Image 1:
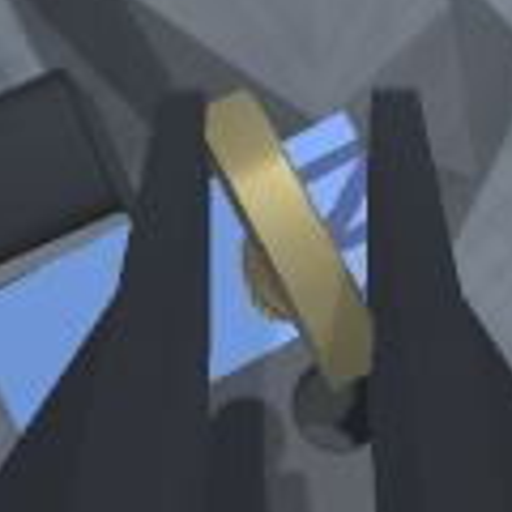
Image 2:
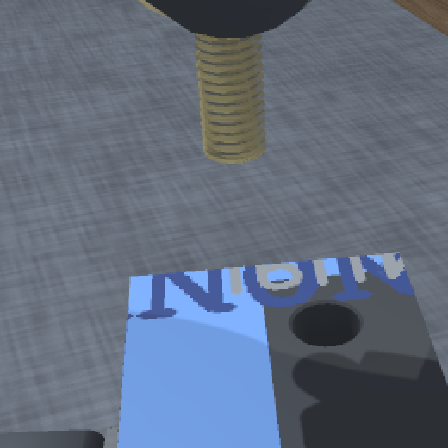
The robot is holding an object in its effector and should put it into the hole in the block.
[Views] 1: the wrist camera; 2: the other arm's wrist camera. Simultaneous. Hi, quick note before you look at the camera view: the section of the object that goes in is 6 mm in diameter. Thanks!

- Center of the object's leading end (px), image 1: (289, 279)
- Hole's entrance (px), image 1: (339, 404)
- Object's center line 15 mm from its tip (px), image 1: (288, 249)
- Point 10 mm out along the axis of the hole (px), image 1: (343, 394)
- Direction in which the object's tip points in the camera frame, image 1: [0.00, 0.16, 0.99]
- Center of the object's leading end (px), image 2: (235, 149)
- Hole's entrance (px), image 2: (326, 322)
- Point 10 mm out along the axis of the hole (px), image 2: (323, 232)
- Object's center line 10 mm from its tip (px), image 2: (228, 48)
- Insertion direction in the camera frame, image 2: [0.04, 0.95, 0.29]
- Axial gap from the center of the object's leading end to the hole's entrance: 20 mm
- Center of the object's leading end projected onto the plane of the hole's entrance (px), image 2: (246, 330)
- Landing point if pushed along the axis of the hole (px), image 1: (289, 311)
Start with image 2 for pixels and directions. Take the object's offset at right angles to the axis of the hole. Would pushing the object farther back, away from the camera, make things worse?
No
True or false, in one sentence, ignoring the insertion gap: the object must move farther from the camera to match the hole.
True, it must move farther from the camera.
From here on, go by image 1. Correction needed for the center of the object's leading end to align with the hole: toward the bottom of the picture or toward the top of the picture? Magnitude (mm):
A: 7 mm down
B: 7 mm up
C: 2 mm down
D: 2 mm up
A
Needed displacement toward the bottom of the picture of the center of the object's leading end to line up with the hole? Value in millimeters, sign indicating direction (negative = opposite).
+7
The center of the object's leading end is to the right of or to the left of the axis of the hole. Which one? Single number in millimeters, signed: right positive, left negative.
-4
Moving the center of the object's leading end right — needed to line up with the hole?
Yes
